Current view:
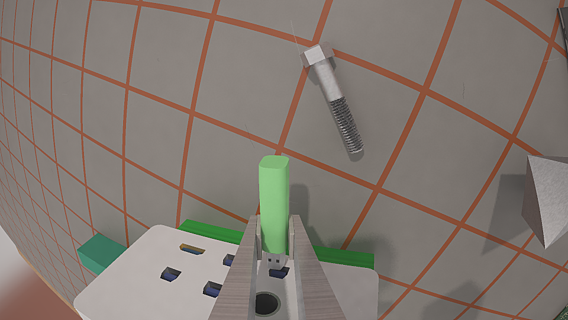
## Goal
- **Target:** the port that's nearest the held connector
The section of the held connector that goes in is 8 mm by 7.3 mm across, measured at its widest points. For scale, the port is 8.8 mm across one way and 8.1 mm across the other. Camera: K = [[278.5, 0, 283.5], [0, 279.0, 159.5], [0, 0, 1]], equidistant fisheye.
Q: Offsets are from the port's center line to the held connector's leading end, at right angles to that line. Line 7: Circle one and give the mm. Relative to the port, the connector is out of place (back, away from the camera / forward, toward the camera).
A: Back, away from the camera, 3.2 mm
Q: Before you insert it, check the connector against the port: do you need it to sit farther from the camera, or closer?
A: Closer
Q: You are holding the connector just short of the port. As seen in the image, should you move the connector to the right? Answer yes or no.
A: Yes
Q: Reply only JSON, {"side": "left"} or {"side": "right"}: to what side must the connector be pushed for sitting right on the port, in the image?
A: {"side": "right"}
